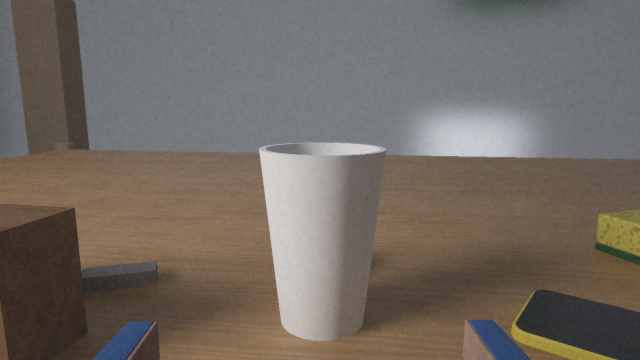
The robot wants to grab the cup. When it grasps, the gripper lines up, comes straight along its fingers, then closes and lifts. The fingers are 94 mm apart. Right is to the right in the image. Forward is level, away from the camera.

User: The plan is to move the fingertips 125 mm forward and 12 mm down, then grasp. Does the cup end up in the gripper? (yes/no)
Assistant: yes

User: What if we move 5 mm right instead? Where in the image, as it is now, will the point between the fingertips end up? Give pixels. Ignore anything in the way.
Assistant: (329, 340)
